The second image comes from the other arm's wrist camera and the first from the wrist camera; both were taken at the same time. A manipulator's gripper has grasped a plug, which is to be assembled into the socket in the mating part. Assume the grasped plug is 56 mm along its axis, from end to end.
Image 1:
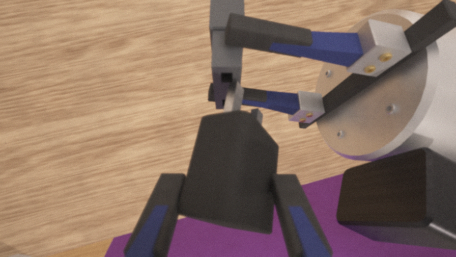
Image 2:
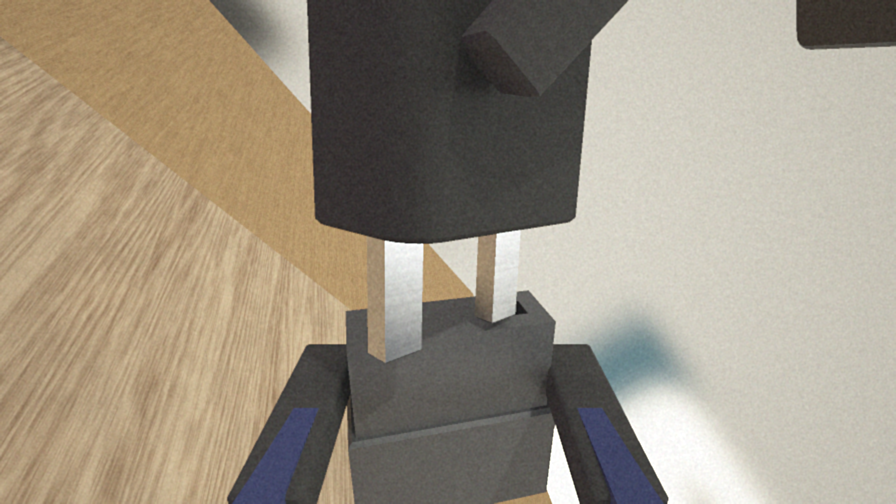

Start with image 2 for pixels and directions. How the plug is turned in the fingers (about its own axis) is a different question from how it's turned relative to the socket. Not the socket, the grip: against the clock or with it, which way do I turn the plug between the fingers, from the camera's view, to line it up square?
with

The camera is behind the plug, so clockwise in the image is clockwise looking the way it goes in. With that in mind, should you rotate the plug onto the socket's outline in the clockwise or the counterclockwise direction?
Rotate it in the clockwise direction.

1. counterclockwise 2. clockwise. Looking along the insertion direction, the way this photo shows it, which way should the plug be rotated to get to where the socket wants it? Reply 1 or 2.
2

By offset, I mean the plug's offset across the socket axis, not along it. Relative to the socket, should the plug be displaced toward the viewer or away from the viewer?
Away from the viewer

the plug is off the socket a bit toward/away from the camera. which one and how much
toward, 10 mm

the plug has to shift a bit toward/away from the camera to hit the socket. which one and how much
away, 10 mm

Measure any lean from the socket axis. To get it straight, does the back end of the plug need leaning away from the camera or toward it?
Toward the camera

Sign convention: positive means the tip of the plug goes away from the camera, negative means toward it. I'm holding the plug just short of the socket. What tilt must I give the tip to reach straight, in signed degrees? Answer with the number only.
10.4

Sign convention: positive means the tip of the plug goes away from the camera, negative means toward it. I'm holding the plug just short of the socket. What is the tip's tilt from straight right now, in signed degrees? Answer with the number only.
-10.4

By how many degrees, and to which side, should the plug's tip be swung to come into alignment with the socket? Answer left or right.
1.6 degrees, right

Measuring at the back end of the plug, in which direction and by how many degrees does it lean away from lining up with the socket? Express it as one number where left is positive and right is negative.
-1.6°
